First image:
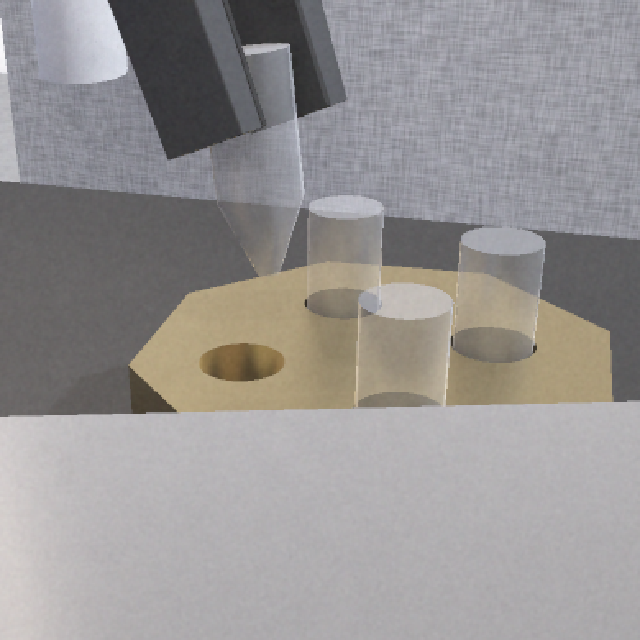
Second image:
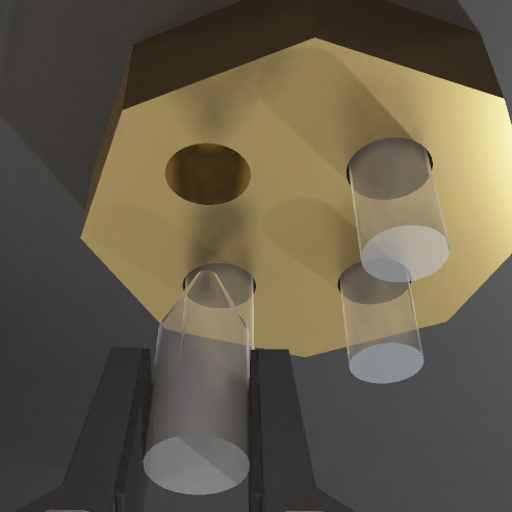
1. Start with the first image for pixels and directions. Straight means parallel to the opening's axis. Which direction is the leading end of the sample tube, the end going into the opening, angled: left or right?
right

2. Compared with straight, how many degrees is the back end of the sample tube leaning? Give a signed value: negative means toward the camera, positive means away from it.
+5°

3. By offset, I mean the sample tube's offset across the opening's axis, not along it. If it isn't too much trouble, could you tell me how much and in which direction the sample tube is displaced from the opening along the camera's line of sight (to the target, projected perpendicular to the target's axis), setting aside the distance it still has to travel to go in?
5.4 mm toward the camera

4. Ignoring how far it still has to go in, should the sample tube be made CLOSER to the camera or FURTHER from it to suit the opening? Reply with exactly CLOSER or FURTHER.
FURTHER

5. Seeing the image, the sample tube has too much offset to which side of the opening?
The right
